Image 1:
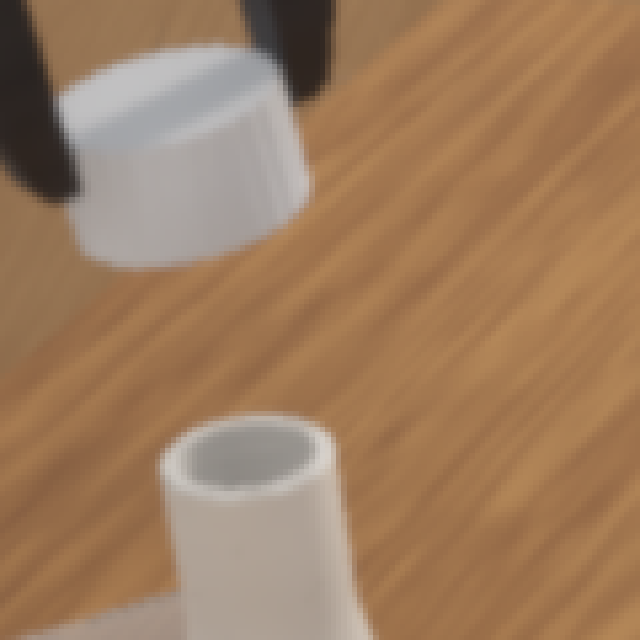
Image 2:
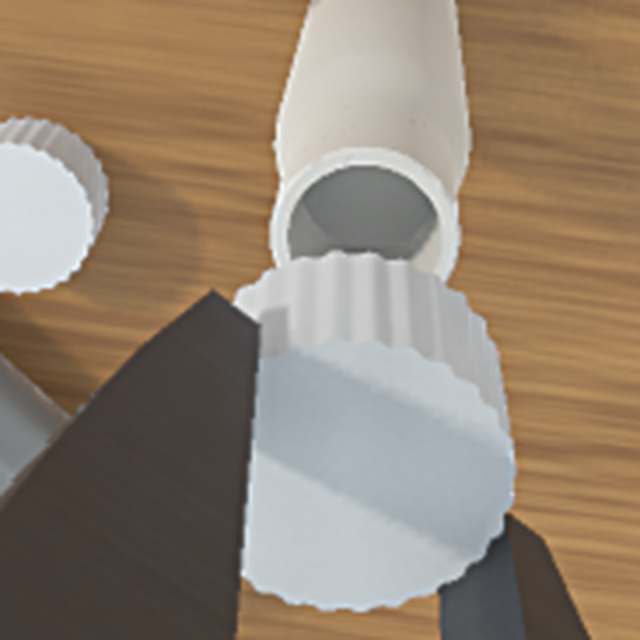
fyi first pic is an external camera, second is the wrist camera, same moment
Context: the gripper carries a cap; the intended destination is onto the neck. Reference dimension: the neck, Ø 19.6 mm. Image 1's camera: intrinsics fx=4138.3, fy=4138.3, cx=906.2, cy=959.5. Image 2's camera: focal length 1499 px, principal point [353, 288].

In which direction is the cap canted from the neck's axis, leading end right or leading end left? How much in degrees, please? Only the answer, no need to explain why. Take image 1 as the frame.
6° right

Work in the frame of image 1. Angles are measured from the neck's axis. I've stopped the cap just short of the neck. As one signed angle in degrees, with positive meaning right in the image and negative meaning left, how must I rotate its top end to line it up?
6°

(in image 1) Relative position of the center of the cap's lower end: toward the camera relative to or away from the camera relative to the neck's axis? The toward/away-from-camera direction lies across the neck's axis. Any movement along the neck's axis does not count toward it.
Away

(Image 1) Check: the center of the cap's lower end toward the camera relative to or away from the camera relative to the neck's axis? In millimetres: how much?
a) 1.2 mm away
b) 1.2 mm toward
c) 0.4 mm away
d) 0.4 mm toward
a

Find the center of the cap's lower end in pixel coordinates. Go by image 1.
[194, 212]

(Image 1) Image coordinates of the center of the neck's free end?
[246, 455]

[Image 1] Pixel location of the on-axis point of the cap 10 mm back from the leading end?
[170, 128]

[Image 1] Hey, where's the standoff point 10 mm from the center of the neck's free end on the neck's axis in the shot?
[233, 376]

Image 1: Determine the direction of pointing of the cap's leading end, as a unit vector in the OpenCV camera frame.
[0.16, 0.80, 0.58]

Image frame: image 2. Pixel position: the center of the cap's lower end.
[348, 386]

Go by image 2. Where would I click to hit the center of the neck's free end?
[364, 239]

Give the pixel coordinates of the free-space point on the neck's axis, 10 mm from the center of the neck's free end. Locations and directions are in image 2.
[361, 277]

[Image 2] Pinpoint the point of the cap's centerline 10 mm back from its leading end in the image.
[348, 455]

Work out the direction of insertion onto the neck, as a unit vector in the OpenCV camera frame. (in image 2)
[0.04, -0.40, 0.92]

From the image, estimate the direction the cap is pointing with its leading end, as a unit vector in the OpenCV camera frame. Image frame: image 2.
[0.00, -0.49, 0.87]

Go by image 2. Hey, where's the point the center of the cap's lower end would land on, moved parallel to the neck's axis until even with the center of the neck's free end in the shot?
[360, 255]

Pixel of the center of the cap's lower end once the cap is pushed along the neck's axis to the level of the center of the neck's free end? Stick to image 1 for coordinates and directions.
[233, 452]
